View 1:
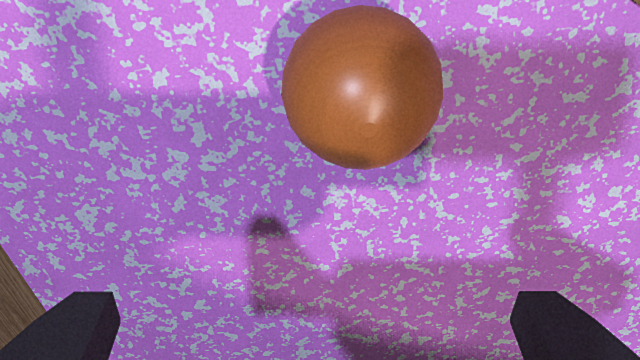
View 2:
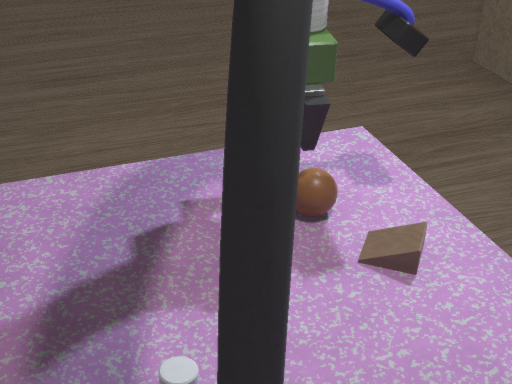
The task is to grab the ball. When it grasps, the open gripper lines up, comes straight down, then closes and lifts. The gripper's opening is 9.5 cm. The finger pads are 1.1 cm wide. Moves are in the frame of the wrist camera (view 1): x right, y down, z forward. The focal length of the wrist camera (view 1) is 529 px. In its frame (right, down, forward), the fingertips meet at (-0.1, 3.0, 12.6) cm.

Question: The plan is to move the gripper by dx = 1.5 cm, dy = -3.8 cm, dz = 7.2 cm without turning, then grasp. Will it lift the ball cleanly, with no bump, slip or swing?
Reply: No

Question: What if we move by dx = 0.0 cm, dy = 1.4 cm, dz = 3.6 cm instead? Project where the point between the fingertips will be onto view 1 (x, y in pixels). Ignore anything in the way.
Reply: (318, 321)

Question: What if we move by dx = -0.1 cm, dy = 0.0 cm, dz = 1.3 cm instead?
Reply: (314, 293)

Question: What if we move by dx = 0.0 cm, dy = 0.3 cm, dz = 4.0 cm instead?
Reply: (318, 285)

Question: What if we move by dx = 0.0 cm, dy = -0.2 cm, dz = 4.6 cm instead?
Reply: (318, 265)
